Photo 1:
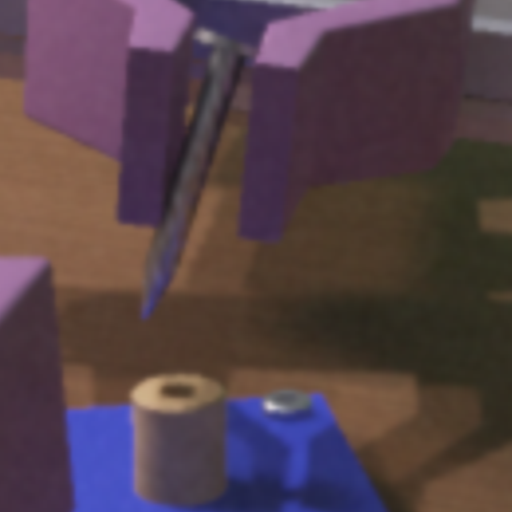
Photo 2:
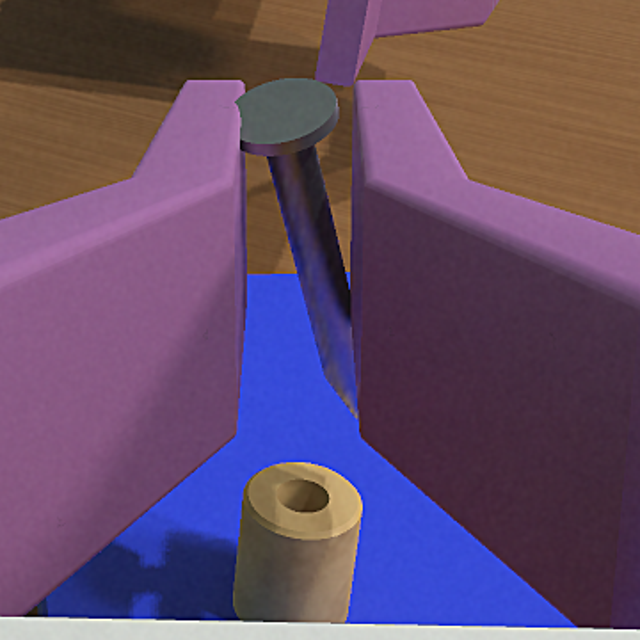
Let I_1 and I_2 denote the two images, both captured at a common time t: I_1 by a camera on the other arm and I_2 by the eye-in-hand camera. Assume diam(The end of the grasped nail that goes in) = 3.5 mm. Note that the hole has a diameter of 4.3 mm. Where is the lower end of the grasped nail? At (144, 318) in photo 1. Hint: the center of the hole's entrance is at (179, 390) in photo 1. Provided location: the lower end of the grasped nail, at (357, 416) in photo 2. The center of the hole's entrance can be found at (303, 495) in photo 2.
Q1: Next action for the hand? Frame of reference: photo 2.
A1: Tilt the grasped nail's rear end 15° to the right and 14° away from the viewer, pivoting on its leading end. Shift the grasped nail 0.004 m to the left and 0.001 m toward the viewer. Then push it straight in.

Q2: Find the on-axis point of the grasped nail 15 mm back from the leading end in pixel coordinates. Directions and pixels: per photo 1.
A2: (188, 179)

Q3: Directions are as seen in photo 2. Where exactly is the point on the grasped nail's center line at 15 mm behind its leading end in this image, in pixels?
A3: (321, 273)

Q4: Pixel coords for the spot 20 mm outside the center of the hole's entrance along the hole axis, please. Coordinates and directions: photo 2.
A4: (328, 279)

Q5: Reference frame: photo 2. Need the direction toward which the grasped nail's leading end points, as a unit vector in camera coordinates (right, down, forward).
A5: [0.22, 0.80, 0.55]

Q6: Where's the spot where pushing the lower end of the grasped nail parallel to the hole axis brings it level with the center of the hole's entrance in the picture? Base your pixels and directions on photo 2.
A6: (346, 498)

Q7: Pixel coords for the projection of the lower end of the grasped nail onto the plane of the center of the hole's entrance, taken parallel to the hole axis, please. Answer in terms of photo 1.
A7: (145, 390)

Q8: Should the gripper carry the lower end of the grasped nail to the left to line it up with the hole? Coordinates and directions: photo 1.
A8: No

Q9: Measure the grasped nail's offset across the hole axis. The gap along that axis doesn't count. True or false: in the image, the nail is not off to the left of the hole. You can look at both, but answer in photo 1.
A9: False
